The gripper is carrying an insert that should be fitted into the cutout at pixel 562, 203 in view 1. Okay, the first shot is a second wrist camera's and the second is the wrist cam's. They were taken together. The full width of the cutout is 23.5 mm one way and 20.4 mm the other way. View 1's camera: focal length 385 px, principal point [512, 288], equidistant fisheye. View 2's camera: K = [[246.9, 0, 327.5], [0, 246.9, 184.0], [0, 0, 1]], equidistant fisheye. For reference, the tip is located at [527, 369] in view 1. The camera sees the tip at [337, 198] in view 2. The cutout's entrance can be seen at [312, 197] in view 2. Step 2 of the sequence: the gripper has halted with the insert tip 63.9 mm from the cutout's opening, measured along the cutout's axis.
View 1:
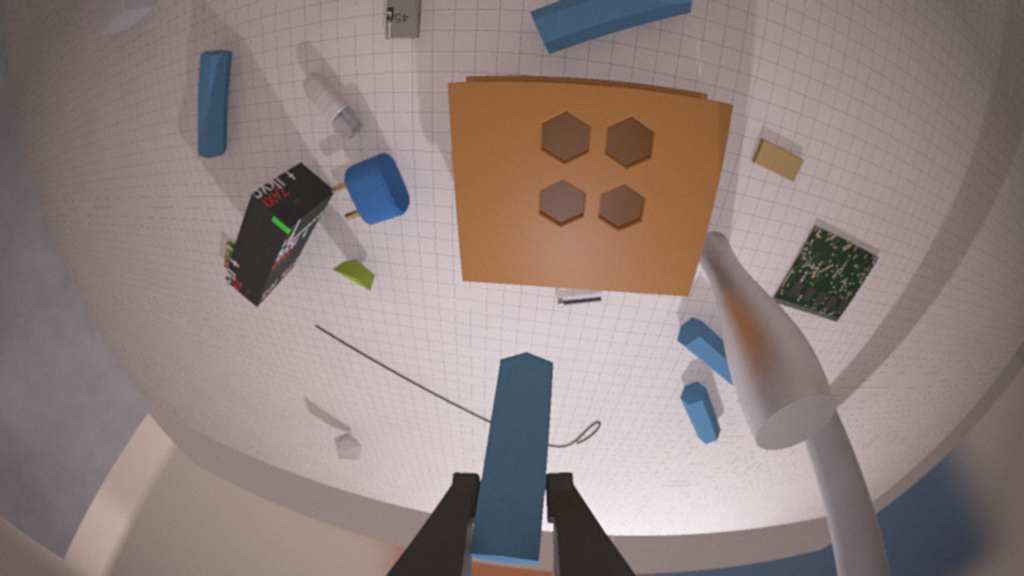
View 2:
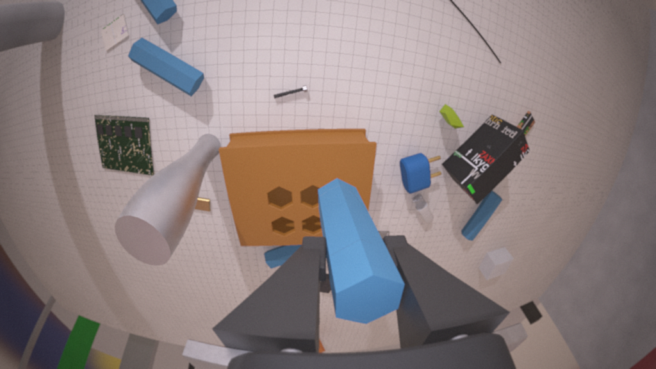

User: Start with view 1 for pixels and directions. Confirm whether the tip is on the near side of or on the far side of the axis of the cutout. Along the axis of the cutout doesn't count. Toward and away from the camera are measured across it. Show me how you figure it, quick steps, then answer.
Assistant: View 1: tip at [527, 369], cutout at [562, 203]
View 2: tip at [337, 198], cutout at [312, 197]
Let g be the gap along the axis, d the offset away from view 1's camera, and s the offset to the right in view 1
s ≈ -8.3 mm
In view 1 it looks 62.9 mm out along the axis: 0.39 g + 0.92 d + 0.05 s = 62.9
In view 2 it looks 1.9 mm out along the axis: 0.56 g - 0.83 d - 0.09 s = 1.9
Solving: g = 63.9 mm, d = 41.7 mm
Answer: far side
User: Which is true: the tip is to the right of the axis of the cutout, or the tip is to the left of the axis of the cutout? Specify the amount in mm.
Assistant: left, 8.3 mm
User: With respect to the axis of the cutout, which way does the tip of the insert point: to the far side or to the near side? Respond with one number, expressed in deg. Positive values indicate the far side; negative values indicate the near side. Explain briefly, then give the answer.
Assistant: If it were straight, the insert would be seen about 48° from end-on
It's seen about 56° from end-on
Its back end leans 56 - 48 = 8° to the far side, so its tip points to the near side
Answer: -8
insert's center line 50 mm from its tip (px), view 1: [513, 495]
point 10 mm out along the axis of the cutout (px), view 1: [561, 212]
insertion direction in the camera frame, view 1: [0.12, -0.58, 0.80]
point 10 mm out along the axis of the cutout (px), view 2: [313, 204]
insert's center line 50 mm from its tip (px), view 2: [355, 257]
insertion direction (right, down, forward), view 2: [-0.11, -0.51, 0.85]
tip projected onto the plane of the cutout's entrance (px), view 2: [324, 151]
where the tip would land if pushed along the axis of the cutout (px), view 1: [538, 276]
